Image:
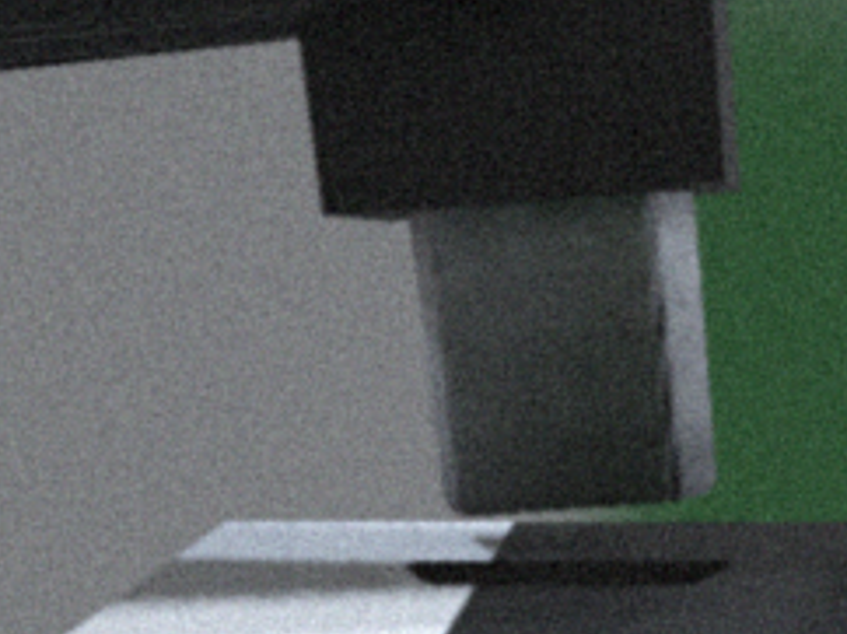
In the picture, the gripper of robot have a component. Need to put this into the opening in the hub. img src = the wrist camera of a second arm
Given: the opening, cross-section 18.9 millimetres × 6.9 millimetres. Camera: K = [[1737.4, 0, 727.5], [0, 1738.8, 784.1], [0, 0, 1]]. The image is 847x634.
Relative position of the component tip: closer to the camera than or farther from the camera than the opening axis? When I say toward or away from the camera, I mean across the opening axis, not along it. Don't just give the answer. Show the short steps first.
Tip at (575, 505), opening at (565, 573)
Gap along the axis ≈ 2.5 mm
Pushed straight in, it lands at (576, 545)
Its miss has a component of 26.8 px farther from the camera
Scale that way ≈ 3.76 px/mm
Offset = 26.8 / 3.76 = 7.1 mm
Final answer: farther
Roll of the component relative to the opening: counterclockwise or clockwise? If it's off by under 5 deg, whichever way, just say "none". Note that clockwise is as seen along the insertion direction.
none
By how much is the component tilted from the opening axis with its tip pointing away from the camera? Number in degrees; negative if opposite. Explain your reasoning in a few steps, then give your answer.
If it were straight, the component would be seen about 79° from end-on
It's seen about 83° from end-on
Its back end leans 83 - 79 = 4° farther from the camera, so its tip points closer to the camera
Final answer: -4
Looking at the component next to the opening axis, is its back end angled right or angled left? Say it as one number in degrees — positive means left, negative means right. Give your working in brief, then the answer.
Tip at (575, 505)
20 mm back along its center line: (538, 150)
If it were straight, that would be at (564, 148)
The difference has a component of 25.2 px left
At about 17.88 px/mm, that's 25.2 / 17.88 = 1.4 mm
Its back end leans asin(1.4 / 20) = 4° that way, so its tip points right
Final answer: +4
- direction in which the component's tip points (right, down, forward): [0.08, 0.96, 0.28]
